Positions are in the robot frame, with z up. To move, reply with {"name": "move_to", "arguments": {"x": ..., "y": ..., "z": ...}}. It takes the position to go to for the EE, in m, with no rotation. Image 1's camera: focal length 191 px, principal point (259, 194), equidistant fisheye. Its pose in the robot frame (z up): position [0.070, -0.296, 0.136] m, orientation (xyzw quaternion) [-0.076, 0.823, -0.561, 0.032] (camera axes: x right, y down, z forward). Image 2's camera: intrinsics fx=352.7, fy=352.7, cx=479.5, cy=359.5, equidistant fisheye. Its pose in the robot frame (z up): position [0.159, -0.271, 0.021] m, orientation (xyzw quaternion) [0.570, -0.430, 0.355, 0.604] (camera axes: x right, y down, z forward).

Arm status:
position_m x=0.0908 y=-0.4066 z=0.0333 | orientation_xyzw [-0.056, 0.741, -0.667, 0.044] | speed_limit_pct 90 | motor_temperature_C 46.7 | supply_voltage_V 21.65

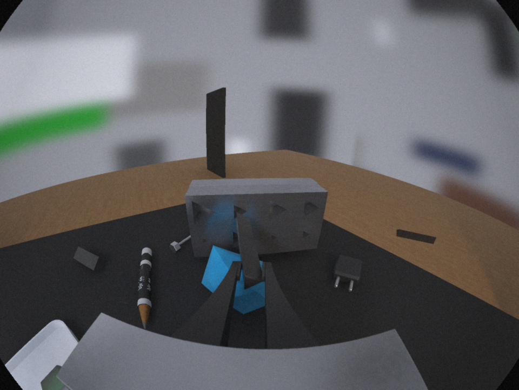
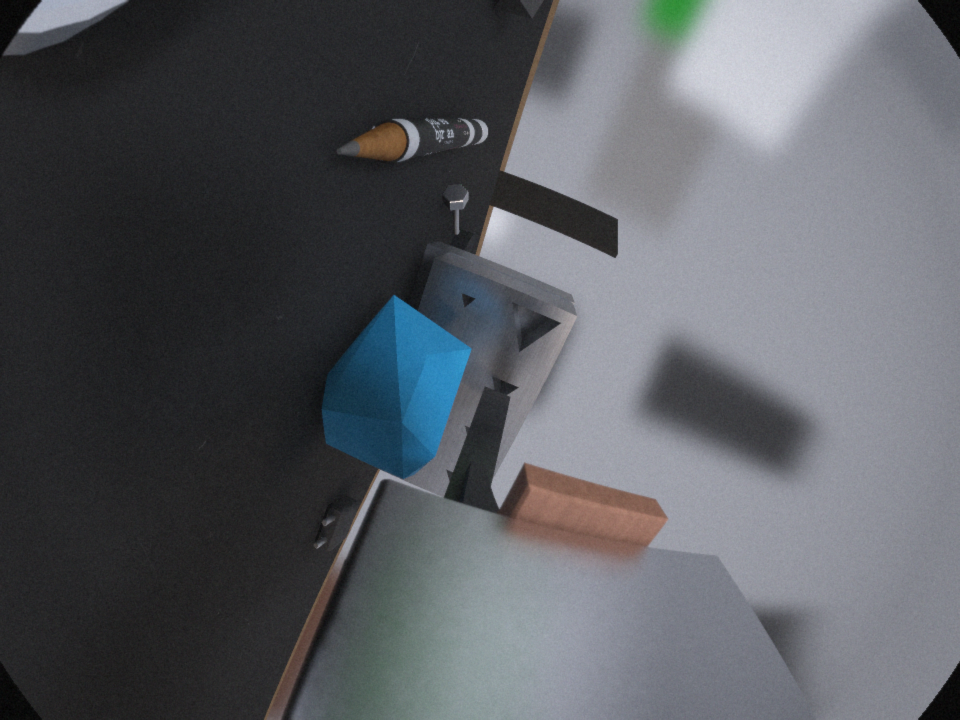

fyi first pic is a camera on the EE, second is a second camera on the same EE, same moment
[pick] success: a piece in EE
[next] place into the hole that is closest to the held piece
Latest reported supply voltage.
21.65 V
